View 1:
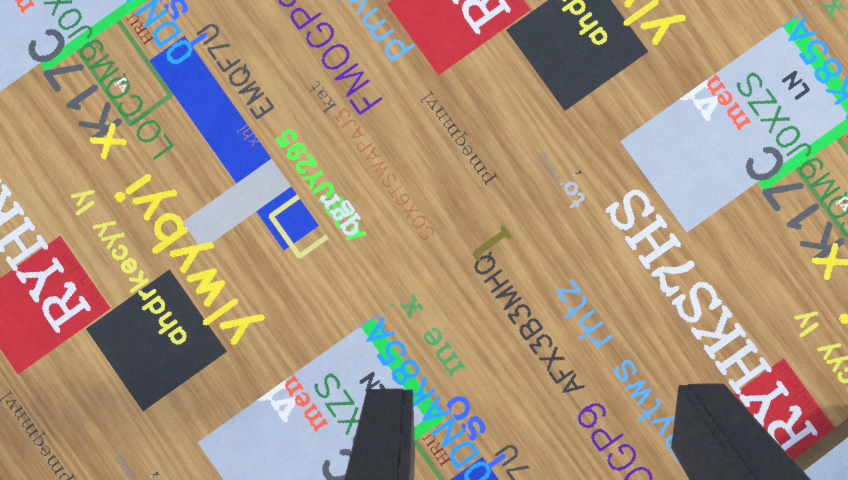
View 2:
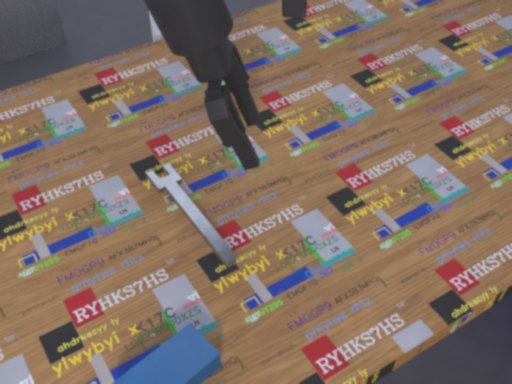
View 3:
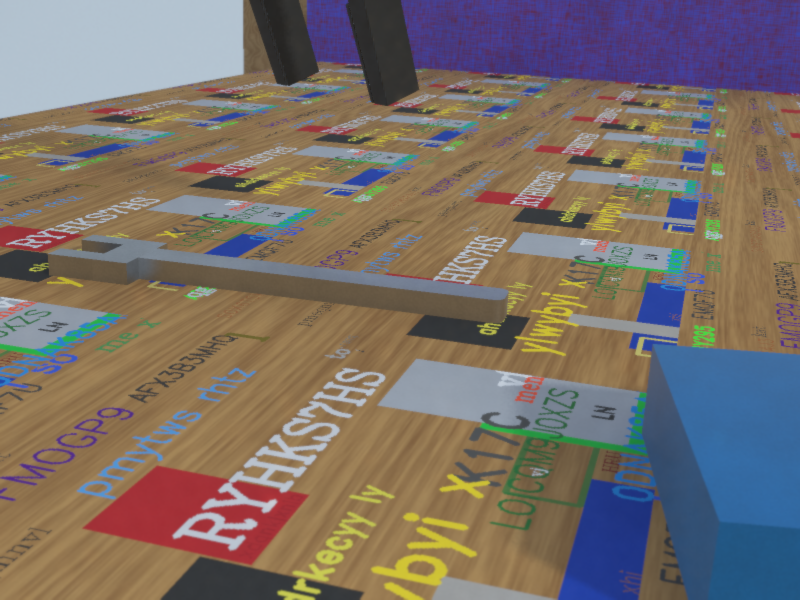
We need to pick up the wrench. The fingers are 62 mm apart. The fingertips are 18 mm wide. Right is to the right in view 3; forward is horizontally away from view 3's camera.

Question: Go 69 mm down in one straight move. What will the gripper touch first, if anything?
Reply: The table
